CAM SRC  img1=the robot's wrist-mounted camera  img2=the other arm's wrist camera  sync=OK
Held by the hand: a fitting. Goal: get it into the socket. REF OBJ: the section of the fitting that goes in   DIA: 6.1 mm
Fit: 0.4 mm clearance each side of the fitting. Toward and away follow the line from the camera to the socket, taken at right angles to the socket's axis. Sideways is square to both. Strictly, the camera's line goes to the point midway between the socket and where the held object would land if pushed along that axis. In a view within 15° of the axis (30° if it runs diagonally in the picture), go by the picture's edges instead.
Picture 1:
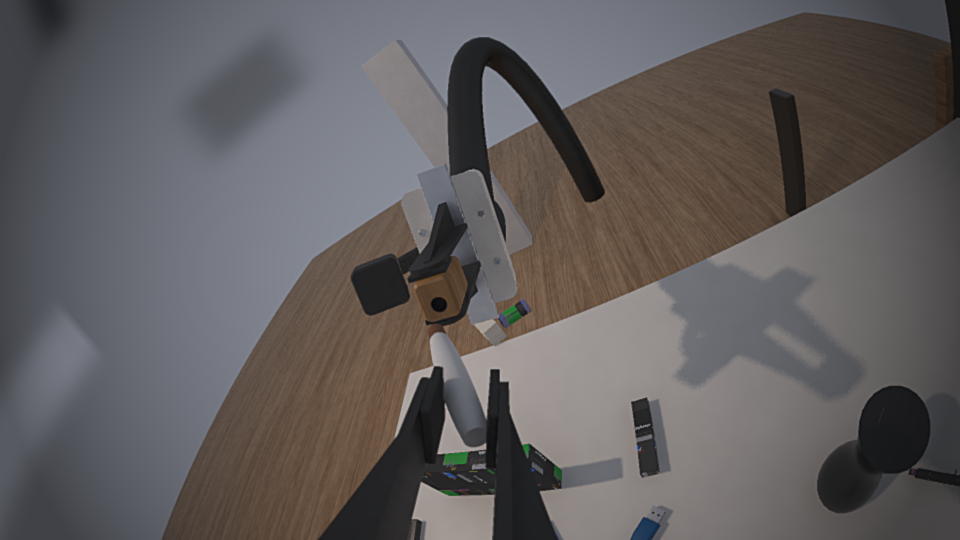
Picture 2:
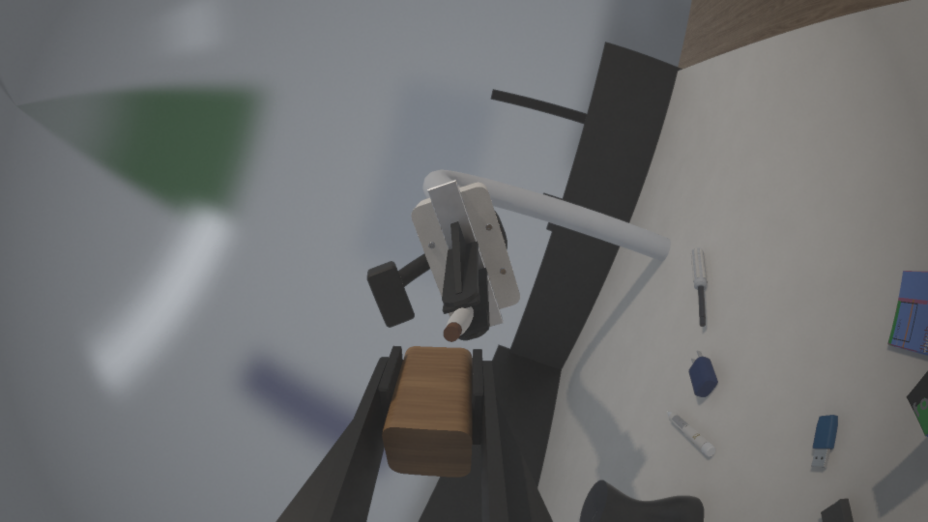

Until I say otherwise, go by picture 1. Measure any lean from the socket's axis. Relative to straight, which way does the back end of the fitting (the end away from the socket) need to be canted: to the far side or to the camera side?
Far side
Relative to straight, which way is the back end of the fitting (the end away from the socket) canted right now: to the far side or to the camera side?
Camera side
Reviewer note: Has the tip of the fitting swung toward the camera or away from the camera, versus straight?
The tip has swung 8° away from the camera.
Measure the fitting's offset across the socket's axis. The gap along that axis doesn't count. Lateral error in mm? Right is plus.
2.7 mm
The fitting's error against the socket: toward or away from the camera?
Toward
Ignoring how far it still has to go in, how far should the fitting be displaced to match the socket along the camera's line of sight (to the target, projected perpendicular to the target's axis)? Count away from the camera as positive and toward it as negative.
+2.4 mm
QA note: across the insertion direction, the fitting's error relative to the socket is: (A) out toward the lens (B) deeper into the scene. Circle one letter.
A
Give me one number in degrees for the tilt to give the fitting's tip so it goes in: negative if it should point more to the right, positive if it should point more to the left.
-18°
